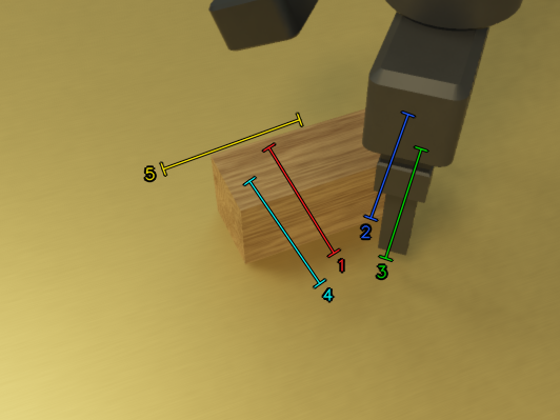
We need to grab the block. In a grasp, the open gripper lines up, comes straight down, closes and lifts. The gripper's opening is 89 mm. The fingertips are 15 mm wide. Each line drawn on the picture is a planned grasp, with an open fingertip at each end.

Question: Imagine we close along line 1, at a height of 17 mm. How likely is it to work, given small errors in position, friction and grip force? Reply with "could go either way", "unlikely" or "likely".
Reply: likely
